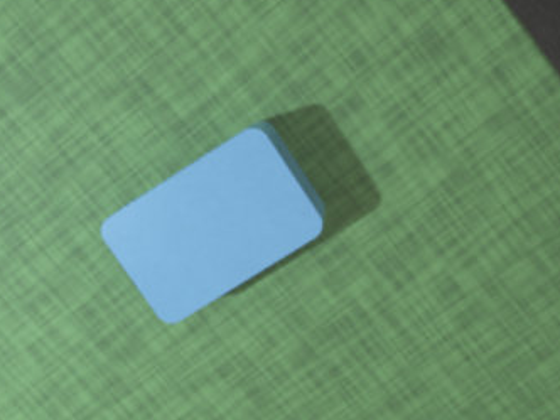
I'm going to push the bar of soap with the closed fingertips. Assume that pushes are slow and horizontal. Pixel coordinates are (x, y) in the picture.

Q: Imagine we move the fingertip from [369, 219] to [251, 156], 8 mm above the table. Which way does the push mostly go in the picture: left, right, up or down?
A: left

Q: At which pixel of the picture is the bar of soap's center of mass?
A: [217, 220]

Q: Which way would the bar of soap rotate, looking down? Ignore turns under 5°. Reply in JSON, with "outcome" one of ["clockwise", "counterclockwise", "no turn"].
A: {"outcome": "counterclockwise"}
